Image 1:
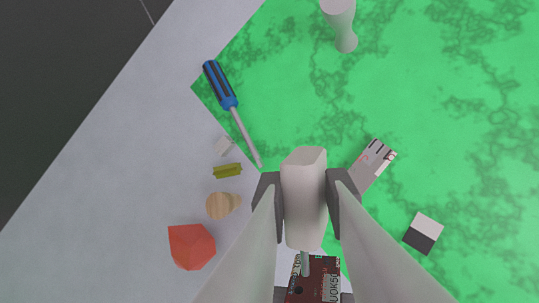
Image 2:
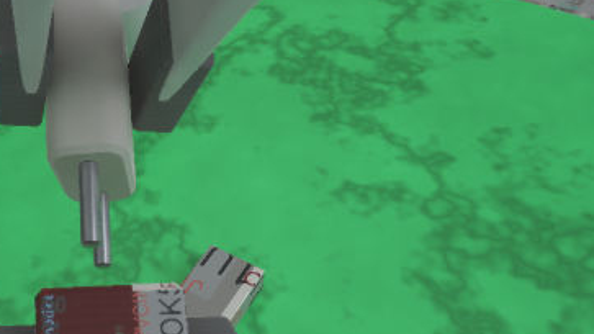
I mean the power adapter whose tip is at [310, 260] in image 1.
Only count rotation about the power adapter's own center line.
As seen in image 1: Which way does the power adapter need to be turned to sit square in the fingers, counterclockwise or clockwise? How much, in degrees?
Counterclockwise, 17°
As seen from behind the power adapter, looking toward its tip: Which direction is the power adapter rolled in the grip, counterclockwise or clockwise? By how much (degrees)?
Clockwise, 17°
